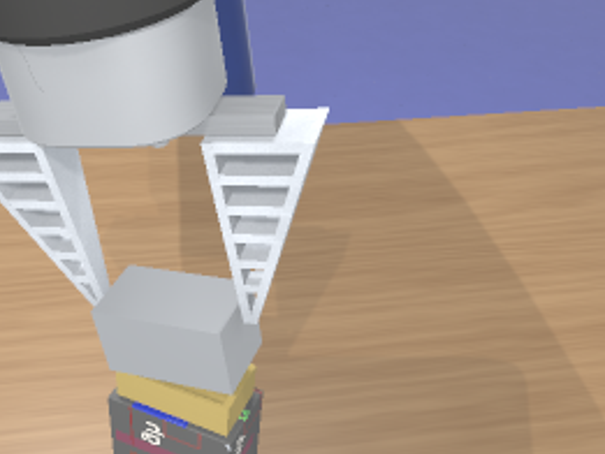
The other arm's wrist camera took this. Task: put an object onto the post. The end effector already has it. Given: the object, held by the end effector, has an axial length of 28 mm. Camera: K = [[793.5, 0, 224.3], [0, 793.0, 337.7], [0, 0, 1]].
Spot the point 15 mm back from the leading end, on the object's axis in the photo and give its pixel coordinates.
(178, 325)
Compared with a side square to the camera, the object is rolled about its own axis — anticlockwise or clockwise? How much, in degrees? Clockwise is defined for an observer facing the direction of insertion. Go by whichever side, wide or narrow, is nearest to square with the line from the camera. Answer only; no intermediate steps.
35.2° clockwise
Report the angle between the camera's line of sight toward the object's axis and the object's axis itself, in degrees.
48.9
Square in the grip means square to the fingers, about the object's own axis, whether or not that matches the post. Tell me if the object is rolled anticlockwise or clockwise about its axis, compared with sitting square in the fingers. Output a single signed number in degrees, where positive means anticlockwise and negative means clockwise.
-7.4
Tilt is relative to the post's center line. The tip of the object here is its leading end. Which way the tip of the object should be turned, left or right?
It should be turned to the left.
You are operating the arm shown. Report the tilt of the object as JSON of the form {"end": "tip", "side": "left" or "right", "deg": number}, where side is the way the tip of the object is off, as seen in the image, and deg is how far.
{"end": "tip", "side": "right", "deg": 10.5}
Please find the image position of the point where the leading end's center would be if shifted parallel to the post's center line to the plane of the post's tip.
(186, 366)
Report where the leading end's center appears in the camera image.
(186, 356)
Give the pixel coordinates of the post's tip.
(186, 366)
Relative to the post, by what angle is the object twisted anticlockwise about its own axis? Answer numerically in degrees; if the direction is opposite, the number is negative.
+1.7
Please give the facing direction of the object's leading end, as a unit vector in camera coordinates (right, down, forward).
[0.15, 0.75, 0.65]
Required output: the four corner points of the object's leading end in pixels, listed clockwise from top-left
(145, 322), (262, 343), (232, 395), (110, 370)
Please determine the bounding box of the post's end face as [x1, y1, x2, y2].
[115, 326, 256, 410]
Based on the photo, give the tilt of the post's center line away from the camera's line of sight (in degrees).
43.9
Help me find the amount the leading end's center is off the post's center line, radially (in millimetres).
0.1
